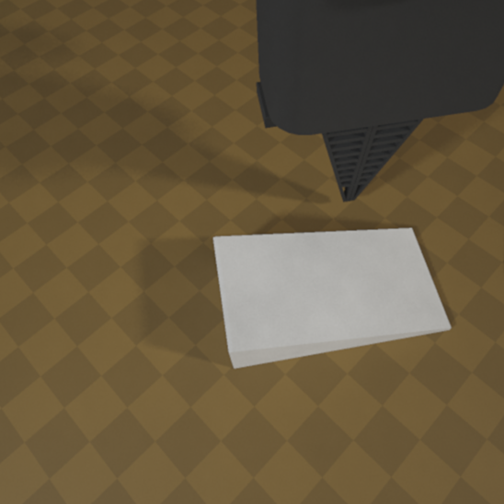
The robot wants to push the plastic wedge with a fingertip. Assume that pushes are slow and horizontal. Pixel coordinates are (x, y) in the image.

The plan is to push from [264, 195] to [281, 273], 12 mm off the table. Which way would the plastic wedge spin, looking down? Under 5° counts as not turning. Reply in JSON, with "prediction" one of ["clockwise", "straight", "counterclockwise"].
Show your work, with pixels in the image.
In the image, it goes mostly down.
The center of mass is at [302, 292].
The push's line passes left of the center of mass.
Pushing down, left of the center of mass, turns it counterclockwise.
Answer: {"prediction": "counterclockwise"}
